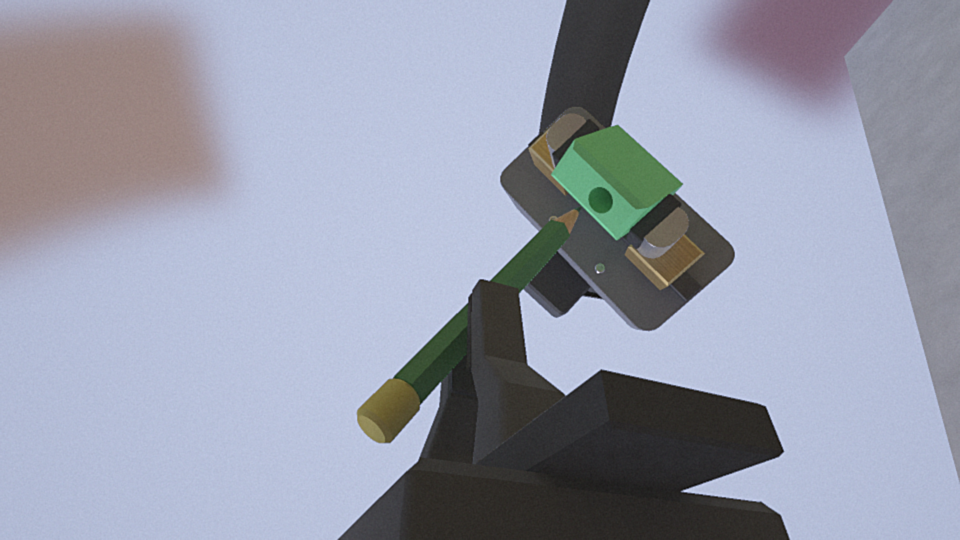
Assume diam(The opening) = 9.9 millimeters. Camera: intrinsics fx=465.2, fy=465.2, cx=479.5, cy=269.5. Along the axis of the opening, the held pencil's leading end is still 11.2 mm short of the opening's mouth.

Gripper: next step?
Swing the held pencil's rear end 10 degrees up in the image and 3 degrees farther from the camera, pivoting on its leading end. Shift the held pencil 1.2 mm down in the image and 1.3 mm closer to the camera. Then push it straight in.
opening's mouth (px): [600, 200]
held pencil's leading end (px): [580, 207]
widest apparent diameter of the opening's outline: 27 px
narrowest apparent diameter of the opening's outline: 24 px
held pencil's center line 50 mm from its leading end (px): [510, 281]
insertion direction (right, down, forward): [0.66, -0.37, 0.66]
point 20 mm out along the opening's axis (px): [571, 216]
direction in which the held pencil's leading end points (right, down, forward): [0.53, -0.50, 0.68]
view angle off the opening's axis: 32 degrees
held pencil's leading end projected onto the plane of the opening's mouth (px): [596, 199]
